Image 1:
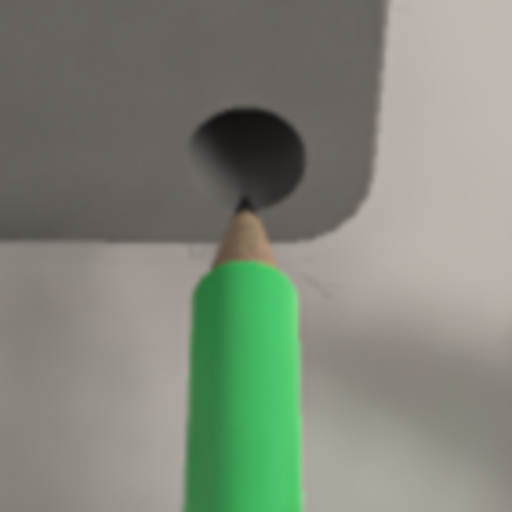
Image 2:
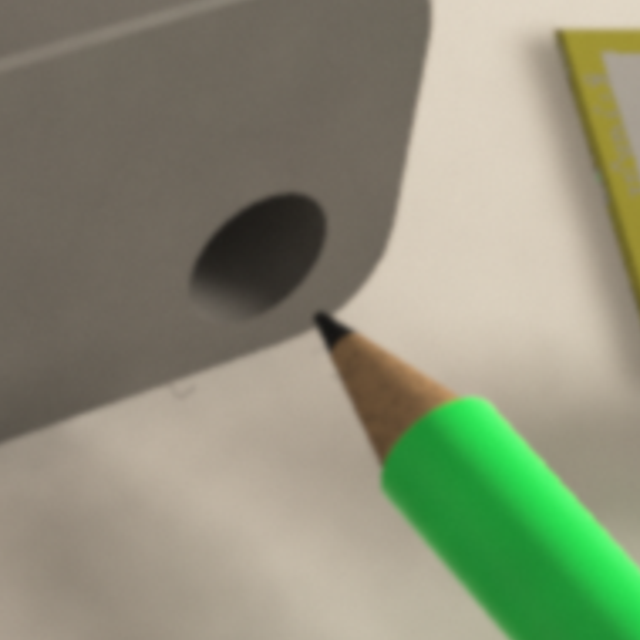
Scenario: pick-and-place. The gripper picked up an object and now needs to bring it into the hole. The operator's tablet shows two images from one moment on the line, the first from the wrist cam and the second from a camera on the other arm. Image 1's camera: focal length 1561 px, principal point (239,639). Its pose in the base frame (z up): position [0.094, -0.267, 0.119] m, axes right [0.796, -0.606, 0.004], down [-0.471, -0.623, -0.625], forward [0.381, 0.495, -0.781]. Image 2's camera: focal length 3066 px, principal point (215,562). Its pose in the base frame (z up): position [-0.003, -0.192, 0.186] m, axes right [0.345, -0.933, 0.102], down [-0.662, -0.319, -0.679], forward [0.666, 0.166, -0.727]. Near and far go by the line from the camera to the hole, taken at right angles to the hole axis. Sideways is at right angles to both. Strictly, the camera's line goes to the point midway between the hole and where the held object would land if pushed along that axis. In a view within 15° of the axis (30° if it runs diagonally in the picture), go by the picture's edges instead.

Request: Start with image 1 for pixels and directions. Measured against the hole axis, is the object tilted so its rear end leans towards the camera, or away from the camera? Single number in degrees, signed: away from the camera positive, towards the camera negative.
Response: 0
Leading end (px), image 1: (245,200)
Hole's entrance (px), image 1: (245,160)
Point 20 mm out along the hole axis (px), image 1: (245,270)
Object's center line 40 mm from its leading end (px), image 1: (242,457)
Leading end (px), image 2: (318,315)
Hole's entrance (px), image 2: (258,259)
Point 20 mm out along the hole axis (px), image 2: (389,407)
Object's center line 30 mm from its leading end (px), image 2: (527,553)
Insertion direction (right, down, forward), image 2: [-0.53, -0.66, 0.54]
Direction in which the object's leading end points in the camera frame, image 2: [-0.53, -0.66, 0.53]
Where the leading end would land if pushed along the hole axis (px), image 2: (259,249)
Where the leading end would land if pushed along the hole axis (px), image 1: (245,151)
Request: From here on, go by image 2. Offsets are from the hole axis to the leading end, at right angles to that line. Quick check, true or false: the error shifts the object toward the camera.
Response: True
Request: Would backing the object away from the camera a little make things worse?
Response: No
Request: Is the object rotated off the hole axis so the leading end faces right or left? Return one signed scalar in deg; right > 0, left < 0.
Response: 0
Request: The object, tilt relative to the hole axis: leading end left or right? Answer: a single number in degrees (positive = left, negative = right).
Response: 0
